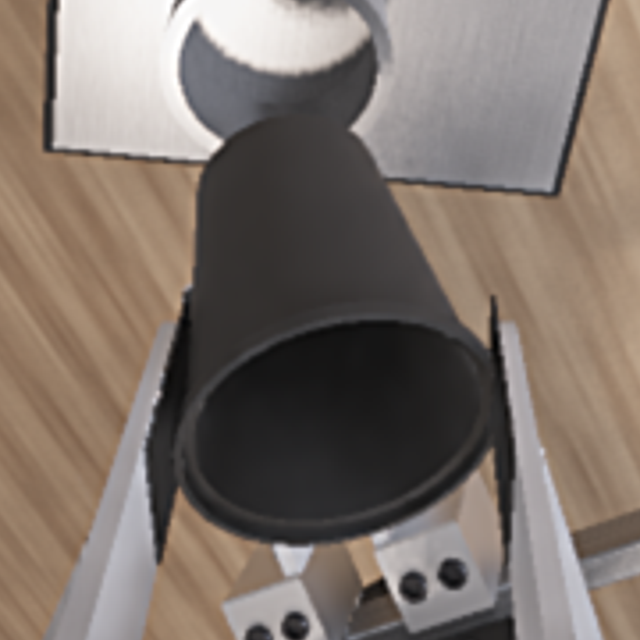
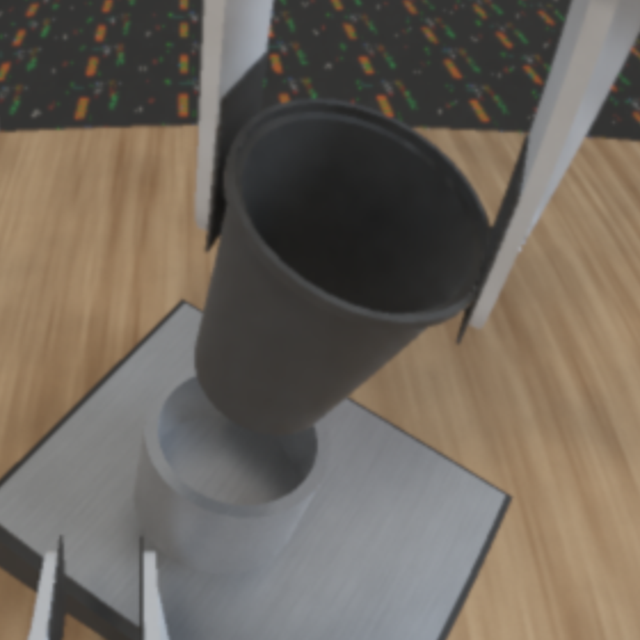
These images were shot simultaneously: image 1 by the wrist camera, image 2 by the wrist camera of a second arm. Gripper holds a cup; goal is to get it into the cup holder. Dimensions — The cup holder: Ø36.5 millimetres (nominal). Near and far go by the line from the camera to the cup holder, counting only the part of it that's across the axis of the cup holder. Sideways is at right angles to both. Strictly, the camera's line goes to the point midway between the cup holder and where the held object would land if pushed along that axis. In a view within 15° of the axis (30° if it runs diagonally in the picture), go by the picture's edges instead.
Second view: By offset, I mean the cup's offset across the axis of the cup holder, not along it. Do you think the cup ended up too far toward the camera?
Yes
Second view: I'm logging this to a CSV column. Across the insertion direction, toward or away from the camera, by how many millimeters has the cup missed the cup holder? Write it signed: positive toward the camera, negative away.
4.9
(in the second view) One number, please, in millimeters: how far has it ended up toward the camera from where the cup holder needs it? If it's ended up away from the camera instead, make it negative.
+4.9 mm
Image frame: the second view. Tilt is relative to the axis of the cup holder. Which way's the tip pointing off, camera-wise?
Away from the camera.
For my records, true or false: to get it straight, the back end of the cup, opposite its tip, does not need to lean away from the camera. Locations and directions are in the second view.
False
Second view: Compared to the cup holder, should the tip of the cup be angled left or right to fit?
Right.
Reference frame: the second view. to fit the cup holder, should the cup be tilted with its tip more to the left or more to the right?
right
